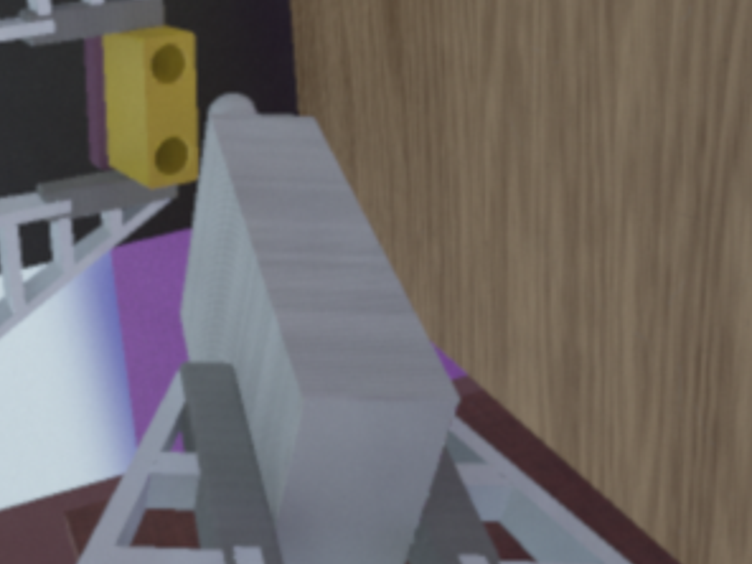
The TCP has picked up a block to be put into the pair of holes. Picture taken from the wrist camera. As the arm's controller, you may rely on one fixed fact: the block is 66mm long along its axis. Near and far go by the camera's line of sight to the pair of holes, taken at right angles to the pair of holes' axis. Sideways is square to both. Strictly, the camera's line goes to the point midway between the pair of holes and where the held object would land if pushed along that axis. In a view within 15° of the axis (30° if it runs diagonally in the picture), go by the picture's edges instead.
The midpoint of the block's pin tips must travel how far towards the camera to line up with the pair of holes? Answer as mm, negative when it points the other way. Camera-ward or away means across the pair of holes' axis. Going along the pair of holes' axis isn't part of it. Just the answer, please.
-6
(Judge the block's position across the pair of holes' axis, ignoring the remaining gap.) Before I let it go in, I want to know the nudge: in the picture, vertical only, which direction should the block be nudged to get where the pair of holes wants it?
Up
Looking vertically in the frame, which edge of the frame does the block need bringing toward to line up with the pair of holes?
The top edge
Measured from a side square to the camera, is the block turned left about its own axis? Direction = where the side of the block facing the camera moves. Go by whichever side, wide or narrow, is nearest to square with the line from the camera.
No
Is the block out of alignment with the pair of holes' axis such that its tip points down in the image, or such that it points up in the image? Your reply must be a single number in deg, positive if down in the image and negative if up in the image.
-26
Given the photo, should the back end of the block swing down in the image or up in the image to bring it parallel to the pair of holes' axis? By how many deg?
Up, 26 degrees
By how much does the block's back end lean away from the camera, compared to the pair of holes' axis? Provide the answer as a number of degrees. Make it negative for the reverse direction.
-14
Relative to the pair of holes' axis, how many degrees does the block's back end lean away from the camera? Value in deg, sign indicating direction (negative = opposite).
-14
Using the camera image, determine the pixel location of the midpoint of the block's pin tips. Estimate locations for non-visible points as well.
(223, 160)
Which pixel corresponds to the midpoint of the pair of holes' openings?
(171, 111)
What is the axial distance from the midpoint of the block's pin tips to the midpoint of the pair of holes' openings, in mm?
28 mm
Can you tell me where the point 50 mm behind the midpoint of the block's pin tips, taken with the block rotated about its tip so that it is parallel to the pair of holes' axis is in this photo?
(476, 273)
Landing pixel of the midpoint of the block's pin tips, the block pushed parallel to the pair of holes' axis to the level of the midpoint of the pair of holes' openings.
(138, 122)
